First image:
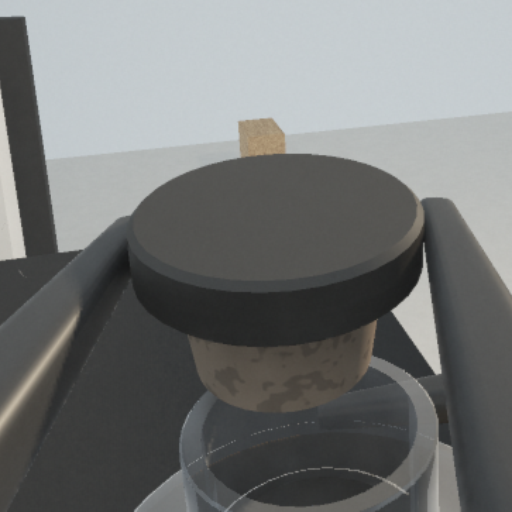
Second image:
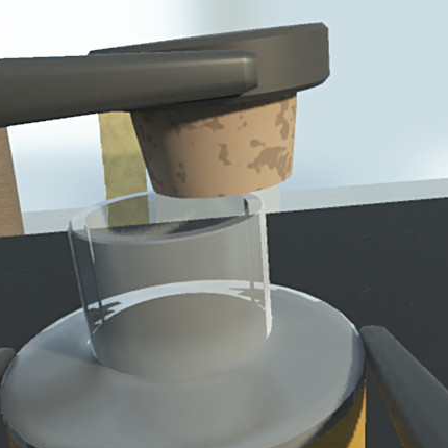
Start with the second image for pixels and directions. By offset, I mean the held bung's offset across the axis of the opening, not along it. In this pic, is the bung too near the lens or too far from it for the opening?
Too far
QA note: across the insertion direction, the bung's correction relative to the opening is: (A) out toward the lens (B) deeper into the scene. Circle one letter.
A
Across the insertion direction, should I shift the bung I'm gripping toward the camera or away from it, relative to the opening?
I should shift it toward the camera.
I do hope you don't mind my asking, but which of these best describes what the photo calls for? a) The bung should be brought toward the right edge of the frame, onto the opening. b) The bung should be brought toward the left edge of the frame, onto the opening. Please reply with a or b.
b
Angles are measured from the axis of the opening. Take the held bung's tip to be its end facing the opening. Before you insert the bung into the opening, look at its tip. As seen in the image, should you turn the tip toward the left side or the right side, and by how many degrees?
The left side, 2 degrees
